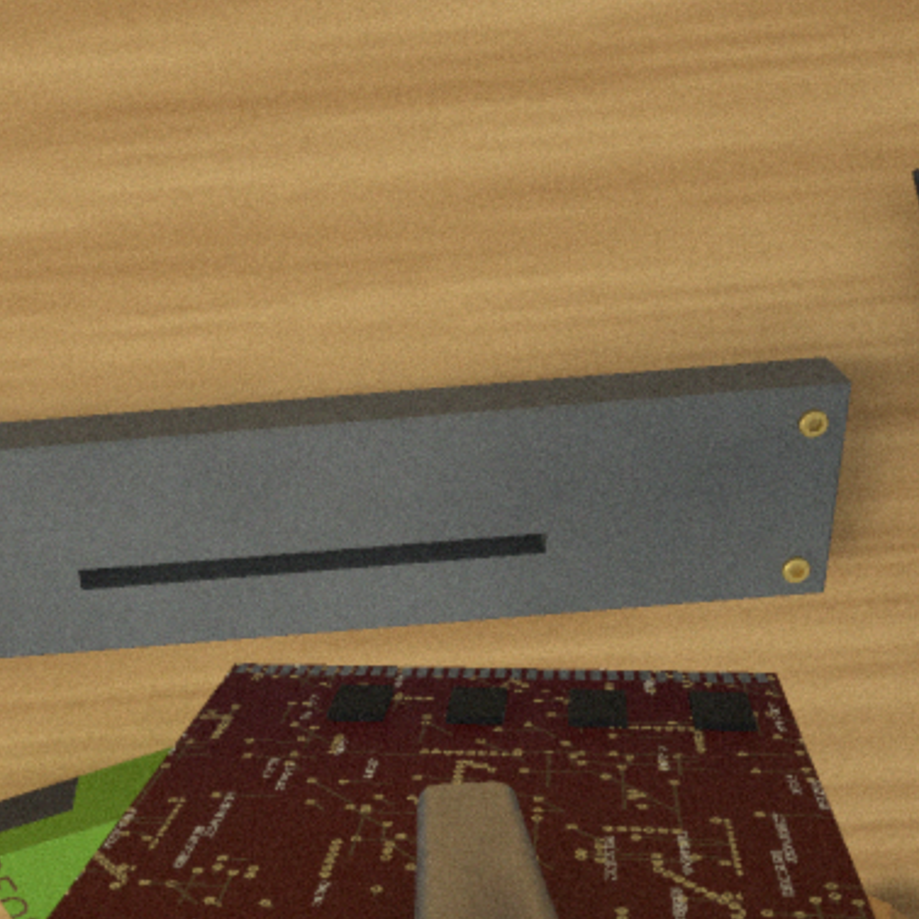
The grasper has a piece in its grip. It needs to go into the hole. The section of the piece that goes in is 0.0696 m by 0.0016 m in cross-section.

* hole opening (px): (313, 561)
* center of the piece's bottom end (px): (495, 673)
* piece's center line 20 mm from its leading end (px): (484, 732)
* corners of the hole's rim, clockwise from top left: (77, 570), (546, 532), (546, 553), (81, 590)
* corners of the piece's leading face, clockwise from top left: (245, 662), (764, 671), (764, 684), (245, 674)
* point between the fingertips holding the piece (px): (466, 857)
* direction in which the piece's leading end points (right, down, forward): [0.18, -0.25, 0.95]
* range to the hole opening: 20.3 cm
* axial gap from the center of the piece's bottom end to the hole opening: 34.6 mm
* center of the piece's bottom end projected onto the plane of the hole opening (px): (461, 543)
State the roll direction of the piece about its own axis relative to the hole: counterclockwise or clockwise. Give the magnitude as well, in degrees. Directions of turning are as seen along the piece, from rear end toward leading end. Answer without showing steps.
0°
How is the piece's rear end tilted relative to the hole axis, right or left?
left
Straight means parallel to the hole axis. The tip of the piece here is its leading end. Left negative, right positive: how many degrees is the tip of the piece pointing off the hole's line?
10°
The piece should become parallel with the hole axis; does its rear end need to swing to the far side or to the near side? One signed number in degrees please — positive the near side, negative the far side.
-16
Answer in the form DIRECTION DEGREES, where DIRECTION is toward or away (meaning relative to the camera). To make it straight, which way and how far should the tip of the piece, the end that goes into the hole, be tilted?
toward 16
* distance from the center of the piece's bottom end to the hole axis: 22.7 mm
